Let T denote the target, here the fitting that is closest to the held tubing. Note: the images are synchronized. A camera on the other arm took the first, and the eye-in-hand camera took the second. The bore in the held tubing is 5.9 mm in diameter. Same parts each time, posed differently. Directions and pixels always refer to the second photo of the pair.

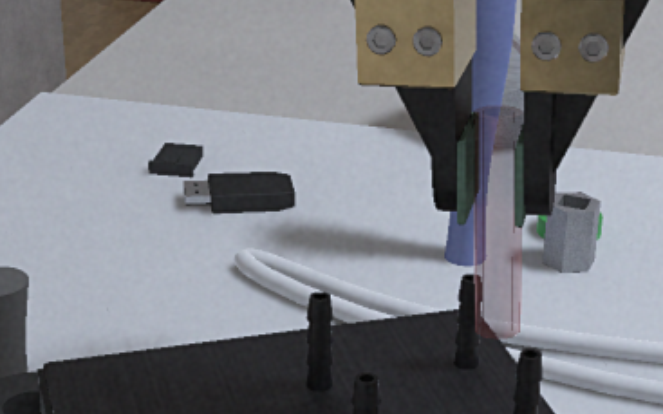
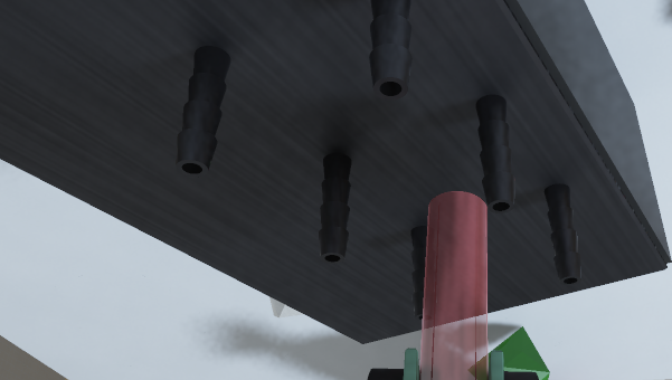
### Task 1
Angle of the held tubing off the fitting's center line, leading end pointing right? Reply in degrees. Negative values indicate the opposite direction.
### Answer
4
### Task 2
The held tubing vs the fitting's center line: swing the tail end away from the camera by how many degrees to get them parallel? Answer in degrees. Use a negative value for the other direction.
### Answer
4
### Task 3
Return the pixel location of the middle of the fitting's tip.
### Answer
(501, 206)
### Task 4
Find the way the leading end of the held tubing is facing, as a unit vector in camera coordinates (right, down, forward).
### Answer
[0.02, -0.81, 0.59]

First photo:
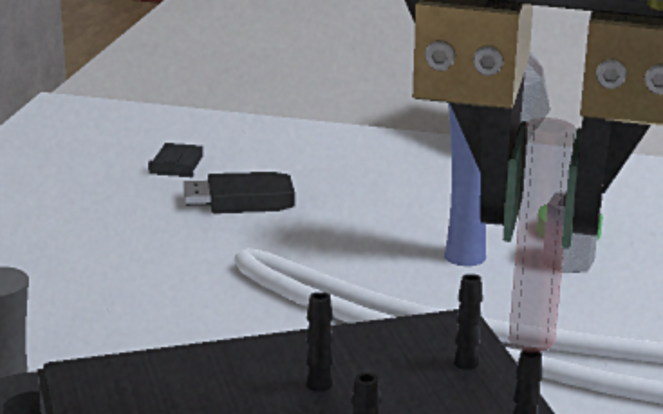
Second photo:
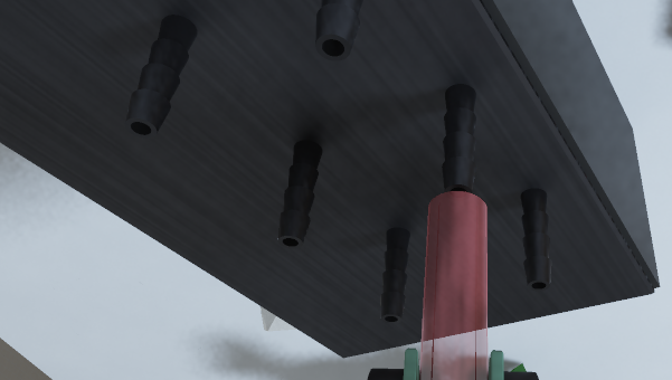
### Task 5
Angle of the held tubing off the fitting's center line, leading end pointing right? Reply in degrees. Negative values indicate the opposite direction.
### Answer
0
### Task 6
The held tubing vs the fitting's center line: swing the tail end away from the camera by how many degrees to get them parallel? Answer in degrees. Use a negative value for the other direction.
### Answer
0
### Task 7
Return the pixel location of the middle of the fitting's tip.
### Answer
(458, 192)
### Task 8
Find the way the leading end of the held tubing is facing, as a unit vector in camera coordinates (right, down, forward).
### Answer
[0.02, -0.81, 0.59]

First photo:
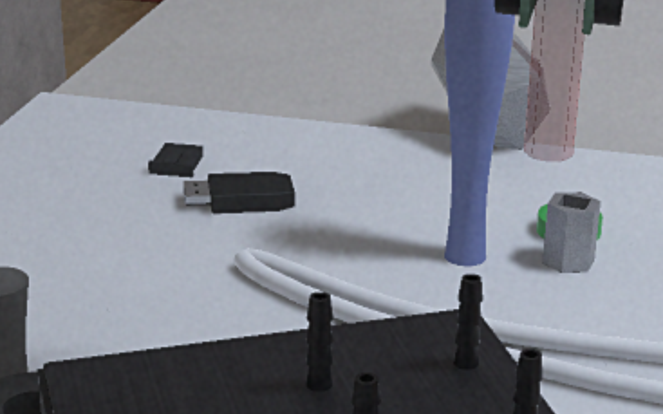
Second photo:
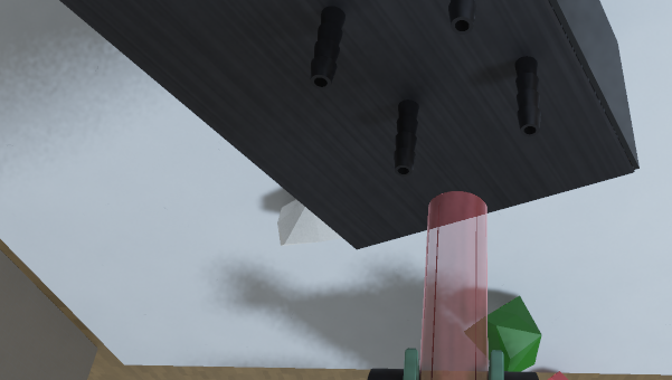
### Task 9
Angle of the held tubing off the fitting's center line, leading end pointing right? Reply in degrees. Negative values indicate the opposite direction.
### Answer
0
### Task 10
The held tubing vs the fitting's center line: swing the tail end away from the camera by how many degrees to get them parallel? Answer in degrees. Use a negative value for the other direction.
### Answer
0
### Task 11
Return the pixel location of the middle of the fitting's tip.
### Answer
(462, 25)
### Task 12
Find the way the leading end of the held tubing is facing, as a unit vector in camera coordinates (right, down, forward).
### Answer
[0.02, -0.81, 0.59]

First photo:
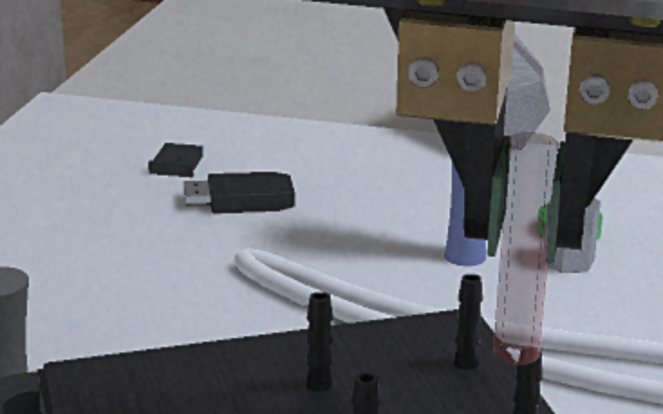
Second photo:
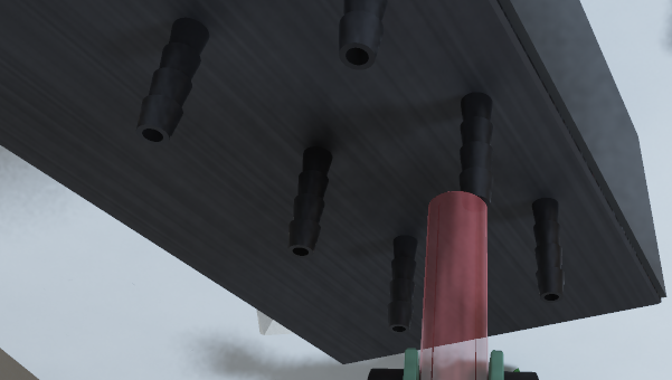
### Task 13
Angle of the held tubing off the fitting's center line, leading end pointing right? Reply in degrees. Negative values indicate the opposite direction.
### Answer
0
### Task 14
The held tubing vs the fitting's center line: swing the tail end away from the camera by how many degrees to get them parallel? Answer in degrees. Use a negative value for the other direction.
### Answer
0
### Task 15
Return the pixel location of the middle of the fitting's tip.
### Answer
(476, 204)
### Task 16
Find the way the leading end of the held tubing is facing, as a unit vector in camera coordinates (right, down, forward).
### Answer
[0.02, -0.81, 0.59]

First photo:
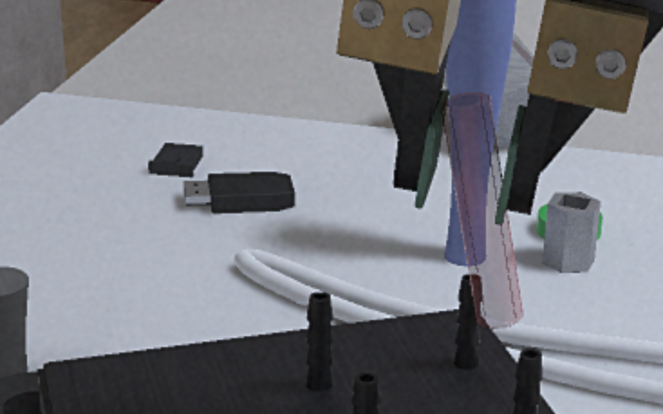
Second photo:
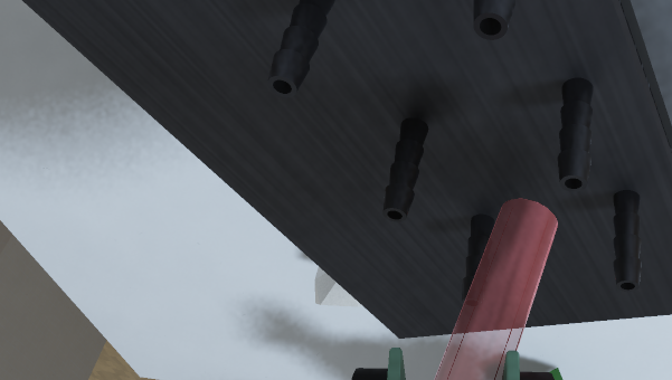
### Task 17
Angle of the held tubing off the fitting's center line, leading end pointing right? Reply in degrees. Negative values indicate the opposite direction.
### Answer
12
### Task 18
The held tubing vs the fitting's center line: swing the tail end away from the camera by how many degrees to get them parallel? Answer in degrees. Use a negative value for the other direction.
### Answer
1
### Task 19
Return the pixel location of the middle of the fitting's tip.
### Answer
(573, 183)
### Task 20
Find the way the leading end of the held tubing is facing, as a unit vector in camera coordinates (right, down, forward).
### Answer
[0.33, -0.76, 0.56]
